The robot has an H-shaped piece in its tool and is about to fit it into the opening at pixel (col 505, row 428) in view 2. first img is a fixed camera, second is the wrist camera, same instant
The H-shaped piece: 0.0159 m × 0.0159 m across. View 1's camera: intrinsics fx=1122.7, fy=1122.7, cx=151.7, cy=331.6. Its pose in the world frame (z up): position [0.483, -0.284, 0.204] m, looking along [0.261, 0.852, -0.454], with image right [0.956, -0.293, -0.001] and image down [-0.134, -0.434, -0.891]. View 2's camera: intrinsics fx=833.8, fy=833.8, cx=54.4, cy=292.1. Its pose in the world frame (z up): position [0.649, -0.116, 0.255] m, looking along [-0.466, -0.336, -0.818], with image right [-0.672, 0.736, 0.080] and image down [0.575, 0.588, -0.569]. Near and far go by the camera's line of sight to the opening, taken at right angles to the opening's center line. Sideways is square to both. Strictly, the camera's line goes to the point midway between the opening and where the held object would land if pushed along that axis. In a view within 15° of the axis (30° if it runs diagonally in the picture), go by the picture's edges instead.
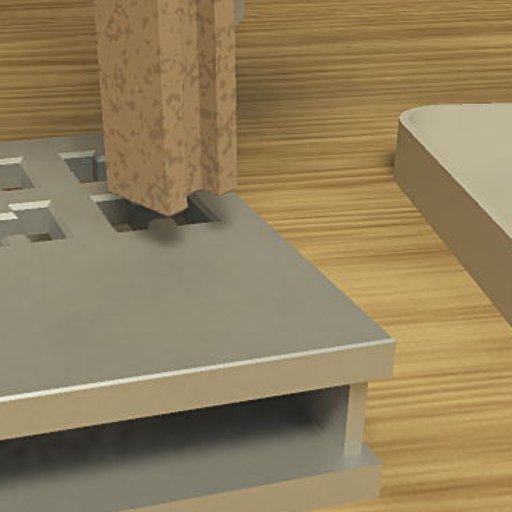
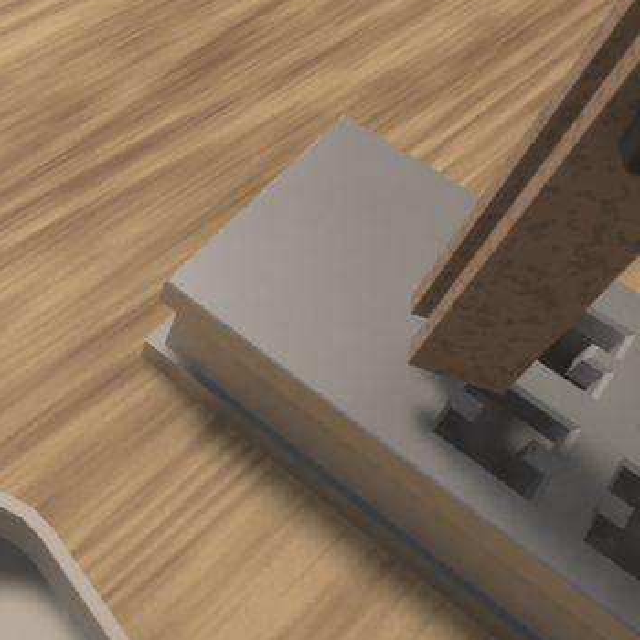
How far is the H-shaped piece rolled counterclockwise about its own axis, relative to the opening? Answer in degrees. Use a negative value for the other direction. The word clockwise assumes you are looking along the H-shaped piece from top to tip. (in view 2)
+23
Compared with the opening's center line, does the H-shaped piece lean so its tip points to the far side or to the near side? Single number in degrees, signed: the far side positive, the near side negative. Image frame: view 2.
-3
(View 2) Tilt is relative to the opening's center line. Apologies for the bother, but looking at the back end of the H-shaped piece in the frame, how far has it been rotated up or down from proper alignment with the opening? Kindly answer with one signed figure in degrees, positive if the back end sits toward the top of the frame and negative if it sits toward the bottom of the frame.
+2°
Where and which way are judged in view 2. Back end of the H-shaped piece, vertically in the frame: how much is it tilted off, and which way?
2°, up
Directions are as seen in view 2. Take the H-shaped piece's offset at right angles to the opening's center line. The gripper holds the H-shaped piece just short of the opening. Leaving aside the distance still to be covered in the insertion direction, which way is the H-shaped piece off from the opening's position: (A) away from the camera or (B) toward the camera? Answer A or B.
B
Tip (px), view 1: [172, 192]
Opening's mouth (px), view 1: [153, 208]
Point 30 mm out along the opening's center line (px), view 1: [153, 48]
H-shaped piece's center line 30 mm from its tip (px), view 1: [164, 18]
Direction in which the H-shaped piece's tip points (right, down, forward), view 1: [0.05, 0.87, 0.50]
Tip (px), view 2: [453, 345]
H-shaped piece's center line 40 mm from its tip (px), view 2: [592, 176]
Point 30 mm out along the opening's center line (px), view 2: [614, 338]
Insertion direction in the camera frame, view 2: [-0.08, 0.57, 0.82]
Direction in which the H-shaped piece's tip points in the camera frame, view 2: [-0.10, 0.62, 0.78]
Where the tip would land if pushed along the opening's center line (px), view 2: [431, 369]
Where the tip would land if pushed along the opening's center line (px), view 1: [172, 238]
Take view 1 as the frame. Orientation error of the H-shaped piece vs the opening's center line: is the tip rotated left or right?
Right
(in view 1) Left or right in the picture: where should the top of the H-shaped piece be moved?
Right
